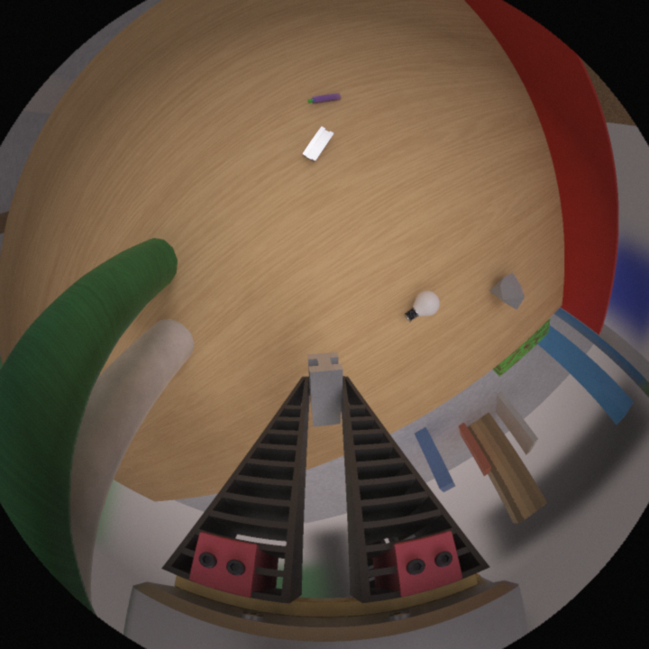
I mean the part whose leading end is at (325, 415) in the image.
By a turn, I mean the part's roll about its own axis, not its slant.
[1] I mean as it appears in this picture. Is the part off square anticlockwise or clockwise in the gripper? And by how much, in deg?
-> 8° anticlockwise
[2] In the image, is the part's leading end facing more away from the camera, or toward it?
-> Away
